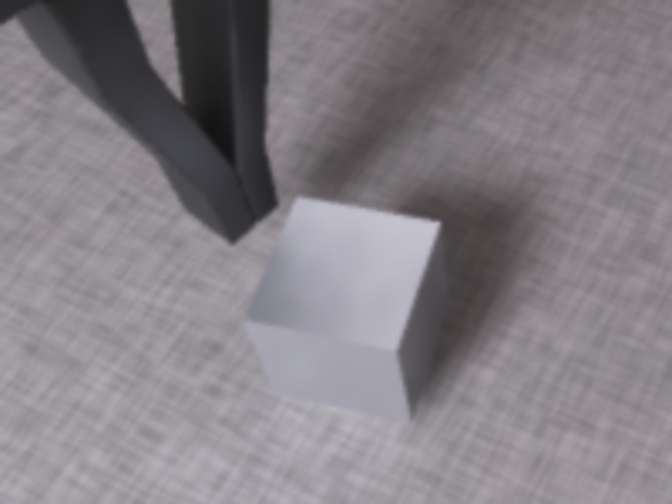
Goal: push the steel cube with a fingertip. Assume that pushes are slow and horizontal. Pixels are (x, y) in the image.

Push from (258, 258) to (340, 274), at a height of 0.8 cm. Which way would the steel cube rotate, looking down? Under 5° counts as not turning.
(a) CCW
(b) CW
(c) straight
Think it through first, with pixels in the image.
In the image, it goes mostly right.
The center of mass is at (355, 311). Projected to the push's height, it's at (361, 335).
The push's line passes above the center of mass.
Pushing right, above the center of mass, turns it clockwise.
Answer: b
